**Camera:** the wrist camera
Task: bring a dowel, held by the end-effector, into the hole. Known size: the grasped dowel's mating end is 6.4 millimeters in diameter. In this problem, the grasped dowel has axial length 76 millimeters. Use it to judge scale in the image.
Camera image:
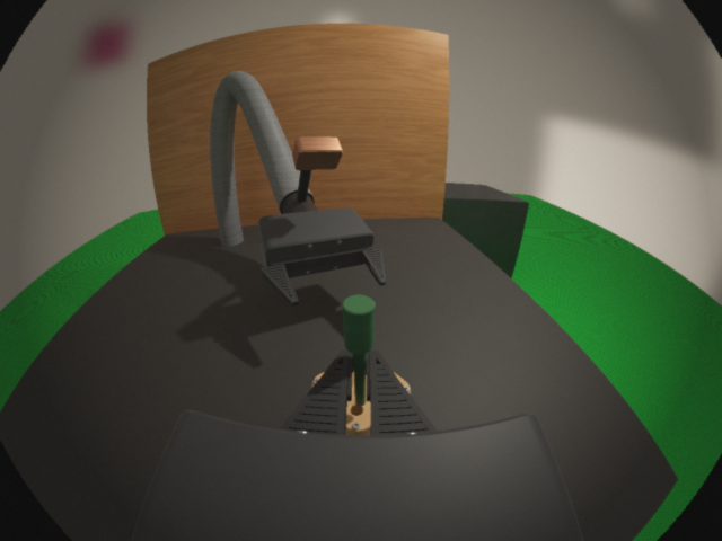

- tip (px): (360, 402)
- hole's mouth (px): (356, 409)
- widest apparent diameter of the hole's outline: 13 px
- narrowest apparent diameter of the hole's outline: 11 px
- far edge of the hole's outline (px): (356, 404)
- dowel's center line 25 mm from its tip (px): (359, 378)
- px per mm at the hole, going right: 1.6
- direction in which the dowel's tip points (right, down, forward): [0.00, 0.90, 0.44]
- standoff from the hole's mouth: 12 mm
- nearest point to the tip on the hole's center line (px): (355, 400)
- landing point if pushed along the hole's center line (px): (360, 411)
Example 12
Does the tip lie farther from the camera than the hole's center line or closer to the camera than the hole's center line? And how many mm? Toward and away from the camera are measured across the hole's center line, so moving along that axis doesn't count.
1 mm closer
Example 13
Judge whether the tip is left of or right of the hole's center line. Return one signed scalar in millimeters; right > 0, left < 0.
2
